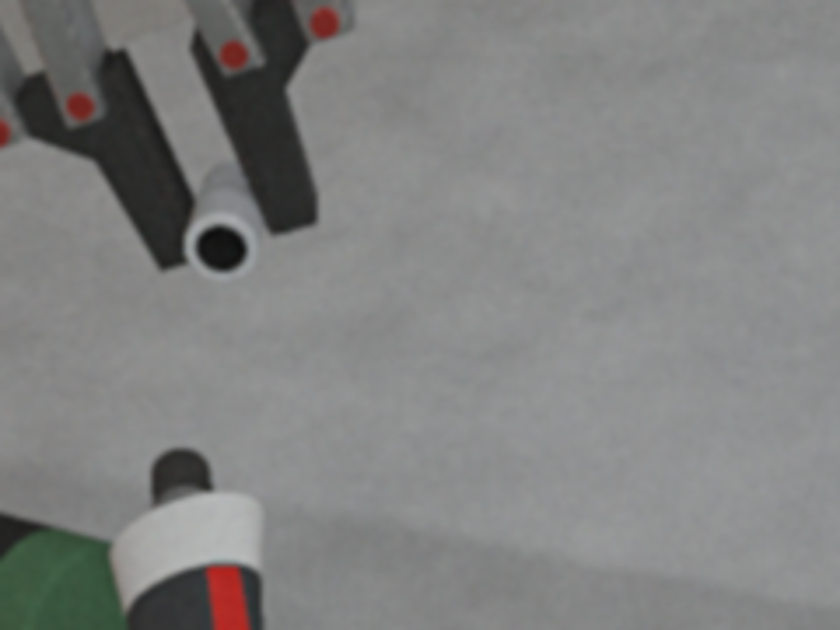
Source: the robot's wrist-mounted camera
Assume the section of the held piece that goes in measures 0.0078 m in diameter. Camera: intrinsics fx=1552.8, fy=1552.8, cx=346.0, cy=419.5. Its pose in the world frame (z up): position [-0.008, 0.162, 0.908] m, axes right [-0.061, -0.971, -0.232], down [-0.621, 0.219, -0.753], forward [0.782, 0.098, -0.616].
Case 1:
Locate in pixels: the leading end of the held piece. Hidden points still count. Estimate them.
(180, 471)
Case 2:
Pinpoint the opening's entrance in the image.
(221, 249)
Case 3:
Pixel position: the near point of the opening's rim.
(227, 225)
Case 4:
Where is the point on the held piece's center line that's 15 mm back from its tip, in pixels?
(187, 540)
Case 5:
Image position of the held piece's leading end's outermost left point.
(150, 467)
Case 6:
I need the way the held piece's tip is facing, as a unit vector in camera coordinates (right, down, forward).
[-0.15, -0.52, 0.84]
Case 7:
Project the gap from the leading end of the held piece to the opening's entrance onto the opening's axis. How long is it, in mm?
65.6 mm
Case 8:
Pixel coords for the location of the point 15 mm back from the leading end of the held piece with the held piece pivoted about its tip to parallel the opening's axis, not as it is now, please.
(163, 541)
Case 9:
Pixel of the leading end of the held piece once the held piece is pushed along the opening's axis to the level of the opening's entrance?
(233, 249)
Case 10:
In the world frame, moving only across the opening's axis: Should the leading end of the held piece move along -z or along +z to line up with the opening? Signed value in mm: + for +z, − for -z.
0.5
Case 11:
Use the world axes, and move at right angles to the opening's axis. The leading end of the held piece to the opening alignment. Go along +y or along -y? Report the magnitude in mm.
1.9 mm +y
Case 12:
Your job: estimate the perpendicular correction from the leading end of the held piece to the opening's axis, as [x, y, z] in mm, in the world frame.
[0.2, 1.9, 0.5]
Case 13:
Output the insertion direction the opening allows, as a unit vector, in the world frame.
[0.99, -0.07, -0.14]
